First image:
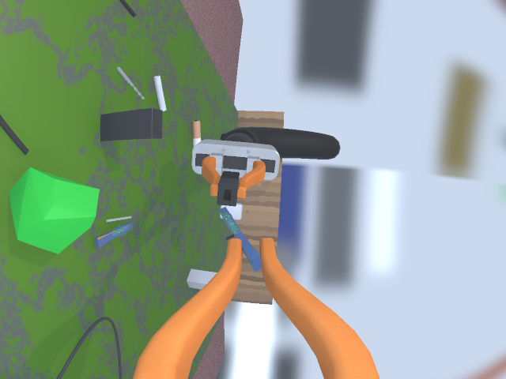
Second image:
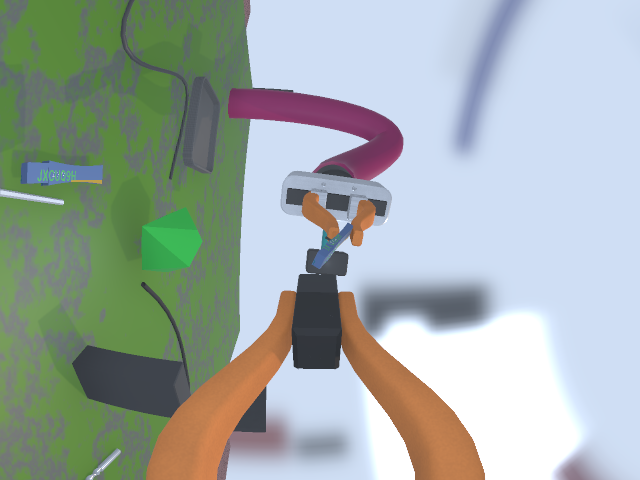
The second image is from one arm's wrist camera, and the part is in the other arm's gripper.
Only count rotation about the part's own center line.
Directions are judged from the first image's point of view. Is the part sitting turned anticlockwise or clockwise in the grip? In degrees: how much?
Anticlockwise, 18°

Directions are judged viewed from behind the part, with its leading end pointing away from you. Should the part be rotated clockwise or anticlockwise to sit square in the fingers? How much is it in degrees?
Clockwise, 18°

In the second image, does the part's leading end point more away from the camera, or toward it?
Toward

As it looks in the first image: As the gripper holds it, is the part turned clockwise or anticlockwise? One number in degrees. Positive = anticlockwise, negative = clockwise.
18

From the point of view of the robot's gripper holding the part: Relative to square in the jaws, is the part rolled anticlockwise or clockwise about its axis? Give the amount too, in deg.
Anticlockwise, 18°
